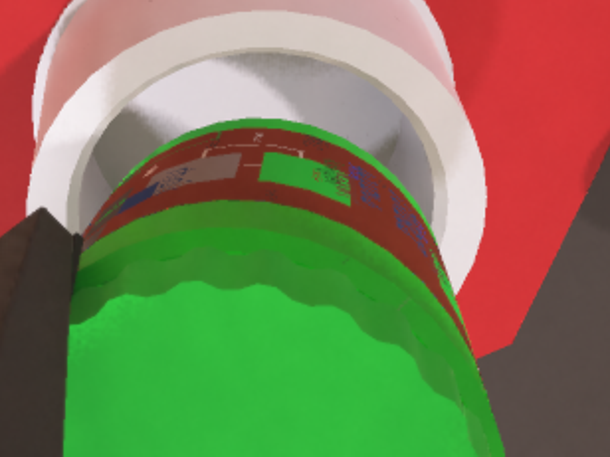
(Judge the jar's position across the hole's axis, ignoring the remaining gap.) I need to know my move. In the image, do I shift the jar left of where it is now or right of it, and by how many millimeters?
Right of it, 1.0 mm

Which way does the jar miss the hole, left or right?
left

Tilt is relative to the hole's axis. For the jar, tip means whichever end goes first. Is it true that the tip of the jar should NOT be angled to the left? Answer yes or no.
no

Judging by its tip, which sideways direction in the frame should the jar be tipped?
Left

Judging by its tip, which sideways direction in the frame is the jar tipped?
Right

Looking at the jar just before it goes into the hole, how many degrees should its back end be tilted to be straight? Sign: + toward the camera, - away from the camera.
-22°

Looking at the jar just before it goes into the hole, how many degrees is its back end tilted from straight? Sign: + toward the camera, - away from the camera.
+22°

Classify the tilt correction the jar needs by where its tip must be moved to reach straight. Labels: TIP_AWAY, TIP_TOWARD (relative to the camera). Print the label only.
TIP_TOWARD
